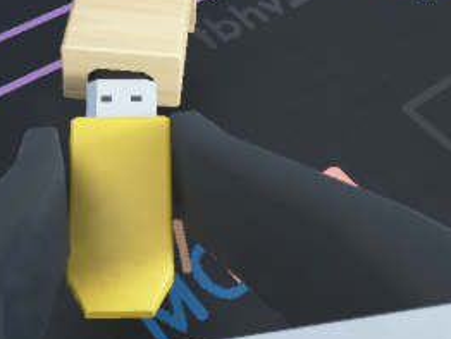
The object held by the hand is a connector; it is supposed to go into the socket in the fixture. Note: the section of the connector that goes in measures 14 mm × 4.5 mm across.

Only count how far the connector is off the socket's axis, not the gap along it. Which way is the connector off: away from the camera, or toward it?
toward

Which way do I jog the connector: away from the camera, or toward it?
away

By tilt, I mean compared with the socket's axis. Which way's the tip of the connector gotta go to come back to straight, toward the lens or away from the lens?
Away

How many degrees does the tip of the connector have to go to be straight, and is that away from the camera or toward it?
20°, away from the camera

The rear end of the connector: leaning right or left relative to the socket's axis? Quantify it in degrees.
Right, 9°

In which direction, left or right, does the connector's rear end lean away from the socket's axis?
Right
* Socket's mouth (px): (120, 78)
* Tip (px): (121, 82)
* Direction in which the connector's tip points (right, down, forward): [-0.03, -0.85, 0.52]
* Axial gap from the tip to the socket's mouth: 7 mm
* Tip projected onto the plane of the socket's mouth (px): (126, 60)
